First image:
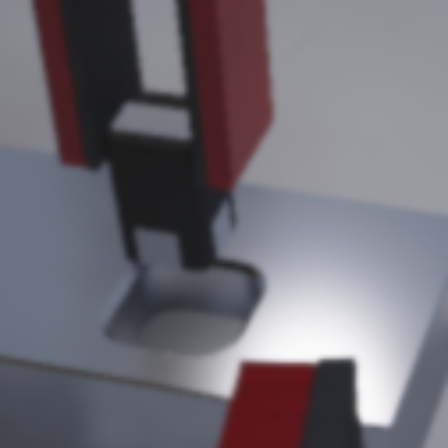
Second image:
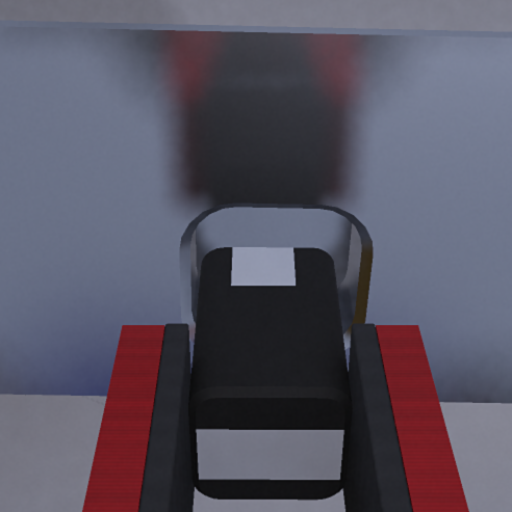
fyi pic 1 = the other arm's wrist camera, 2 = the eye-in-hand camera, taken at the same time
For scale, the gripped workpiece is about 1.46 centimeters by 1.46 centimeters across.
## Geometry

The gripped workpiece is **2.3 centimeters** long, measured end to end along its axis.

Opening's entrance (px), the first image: (184, 301)
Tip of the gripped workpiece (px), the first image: (181, 240)
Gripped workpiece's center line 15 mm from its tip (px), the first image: (170, 164)
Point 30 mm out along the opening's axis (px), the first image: (162, 146)
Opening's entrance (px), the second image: (274, 286)
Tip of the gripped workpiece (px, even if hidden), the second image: (267, 297)
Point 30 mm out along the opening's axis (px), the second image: (280, 464)
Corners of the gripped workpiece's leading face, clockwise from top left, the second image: (206, 249), (328, 249), (323, 343), (210, 342)
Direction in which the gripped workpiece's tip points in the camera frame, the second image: [0.00, -0.57, 0.82]
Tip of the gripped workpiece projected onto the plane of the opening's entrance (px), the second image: (266, 256)
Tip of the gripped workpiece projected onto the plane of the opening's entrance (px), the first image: (187, 283)
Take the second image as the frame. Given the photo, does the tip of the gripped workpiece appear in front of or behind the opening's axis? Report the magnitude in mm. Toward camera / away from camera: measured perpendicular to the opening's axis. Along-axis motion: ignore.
4 mm in front
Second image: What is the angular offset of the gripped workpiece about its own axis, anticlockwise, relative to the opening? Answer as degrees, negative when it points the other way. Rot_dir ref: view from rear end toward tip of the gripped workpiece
1
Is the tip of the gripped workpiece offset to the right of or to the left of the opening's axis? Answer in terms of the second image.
Left
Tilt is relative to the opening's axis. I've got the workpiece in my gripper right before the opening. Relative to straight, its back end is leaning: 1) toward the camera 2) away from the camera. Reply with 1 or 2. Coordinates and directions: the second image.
2
